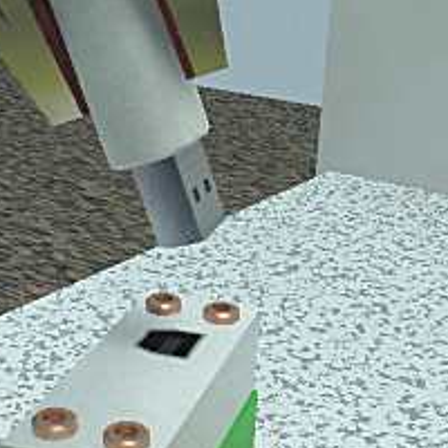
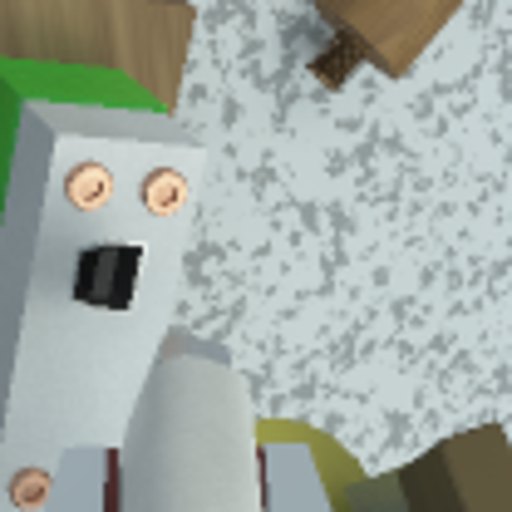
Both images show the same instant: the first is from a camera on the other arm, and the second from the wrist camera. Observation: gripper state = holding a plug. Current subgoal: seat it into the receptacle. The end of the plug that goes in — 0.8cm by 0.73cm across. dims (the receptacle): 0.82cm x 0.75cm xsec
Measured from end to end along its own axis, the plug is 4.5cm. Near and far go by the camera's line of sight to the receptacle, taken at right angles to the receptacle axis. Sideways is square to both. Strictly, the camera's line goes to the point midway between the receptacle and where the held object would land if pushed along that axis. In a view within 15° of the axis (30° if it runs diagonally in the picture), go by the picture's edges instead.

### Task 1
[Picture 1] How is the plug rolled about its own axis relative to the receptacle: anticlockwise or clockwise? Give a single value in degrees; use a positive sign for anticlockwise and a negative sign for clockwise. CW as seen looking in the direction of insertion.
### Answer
-7

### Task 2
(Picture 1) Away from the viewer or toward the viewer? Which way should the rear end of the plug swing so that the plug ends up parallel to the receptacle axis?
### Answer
Toward

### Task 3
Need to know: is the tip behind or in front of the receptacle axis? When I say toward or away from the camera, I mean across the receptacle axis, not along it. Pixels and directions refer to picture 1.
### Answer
In front

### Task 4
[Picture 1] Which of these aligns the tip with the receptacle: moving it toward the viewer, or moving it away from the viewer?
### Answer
Away
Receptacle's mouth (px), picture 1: (168, 342)
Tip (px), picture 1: (191, 235)
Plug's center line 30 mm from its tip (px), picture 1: (113, 10)
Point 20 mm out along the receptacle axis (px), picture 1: (172, 207)
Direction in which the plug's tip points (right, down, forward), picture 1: [0.32, 0.89, 0.33]
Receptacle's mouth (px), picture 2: (106, 276)
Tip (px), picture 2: (185, 367)
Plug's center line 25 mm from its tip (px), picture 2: (187, 485)
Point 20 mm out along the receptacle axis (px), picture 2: (167, 351)
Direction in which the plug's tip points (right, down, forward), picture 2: [-0.01, -0.52, 0.85]
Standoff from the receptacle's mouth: 17.5 mm
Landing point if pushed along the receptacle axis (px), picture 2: (131, 301)
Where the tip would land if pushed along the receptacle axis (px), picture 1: (187, 354)
